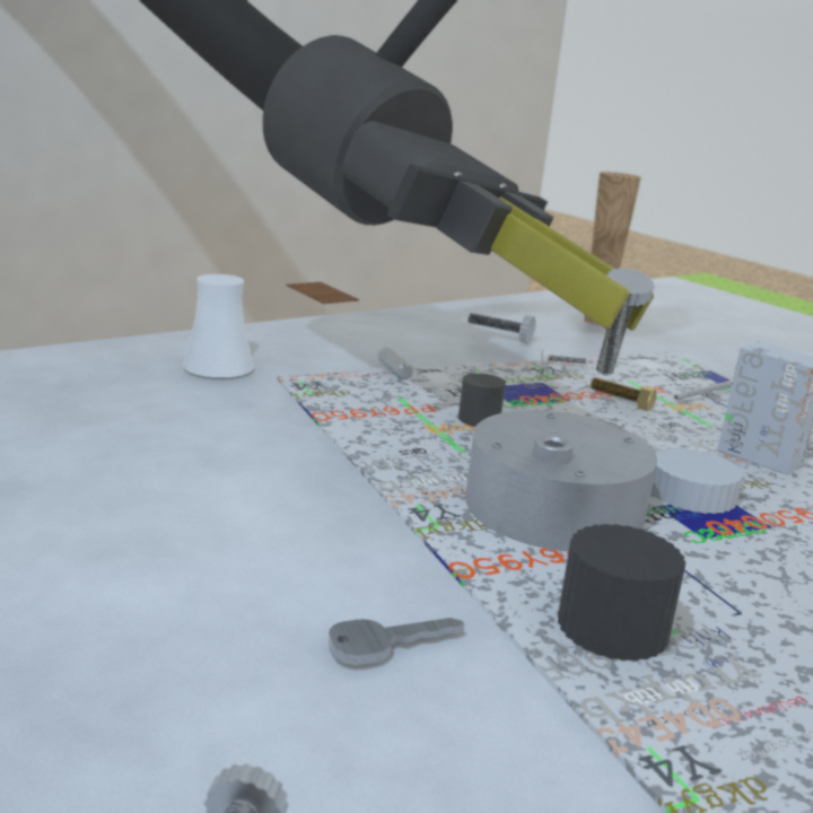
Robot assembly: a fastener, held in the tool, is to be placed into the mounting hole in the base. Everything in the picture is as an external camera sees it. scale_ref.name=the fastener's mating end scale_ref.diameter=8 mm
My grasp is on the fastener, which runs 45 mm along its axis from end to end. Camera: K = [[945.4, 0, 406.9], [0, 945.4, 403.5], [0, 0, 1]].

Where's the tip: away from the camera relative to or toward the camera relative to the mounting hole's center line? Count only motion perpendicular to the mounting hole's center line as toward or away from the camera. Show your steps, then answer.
Tip at (604, 370), mounting hole at (553, 441)
Gap along the axis ≈ 23.7 mm
Pushed straight in, it lands at (595, 421)
Its miss has a component of 26.4 px away from the camera
Scale that way ≈ 0.84 px/mm
Offset = 26.4 / 0.84 = 31.4 mm
Answer: away
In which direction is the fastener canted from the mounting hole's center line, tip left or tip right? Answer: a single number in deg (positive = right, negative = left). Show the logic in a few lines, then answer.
Tip at (604, 370)
30 mm back along its center line: (621, 312)
If it were straight, that would be at (616, 302)
The difference has a component of 5.8 px right
At about 2.48 px/mm, that's 5.8 / 2.48 = 2.3 mm
Its top leans asin(2.3 / 30) = 4° that way, so its tip points left
Answer: -4
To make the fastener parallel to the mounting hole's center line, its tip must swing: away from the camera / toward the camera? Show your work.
If it were straight, the fastener would be seen about 73° from end-on
It's seen about 55° from end-on
Its top leans 73 - 55 = 18° toward the camera, so its tip points away from the camera
Answer: toward
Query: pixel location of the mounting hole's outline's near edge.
(553, 445)
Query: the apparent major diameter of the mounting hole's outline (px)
21 px
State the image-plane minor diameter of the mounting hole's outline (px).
8 px
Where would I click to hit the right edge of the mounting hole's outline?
(564, 443)
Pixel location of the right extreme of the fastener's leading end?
(613, 372)
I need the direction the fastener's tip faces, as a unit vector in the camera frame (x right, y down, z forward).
[-0.09, 0.76, 0.64]
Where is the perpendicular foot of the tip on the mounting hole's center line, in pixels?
(562, 387)
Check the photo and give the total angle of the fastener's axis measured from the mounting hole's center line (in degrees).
19°
